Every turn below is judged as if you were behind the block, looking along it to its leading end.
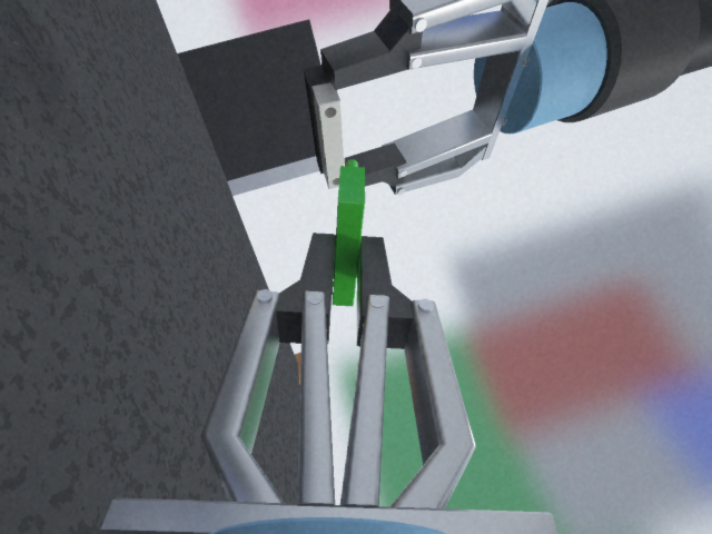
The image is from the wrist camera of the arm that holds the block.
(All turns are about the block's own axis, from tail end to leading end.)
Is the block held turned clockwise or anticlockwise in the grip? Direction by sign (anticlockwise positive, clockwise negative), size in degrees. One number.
0.0
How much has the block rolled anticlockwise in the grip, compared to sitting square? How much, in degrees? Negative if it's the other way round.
0.0
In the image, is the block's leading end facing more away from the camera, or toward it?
away
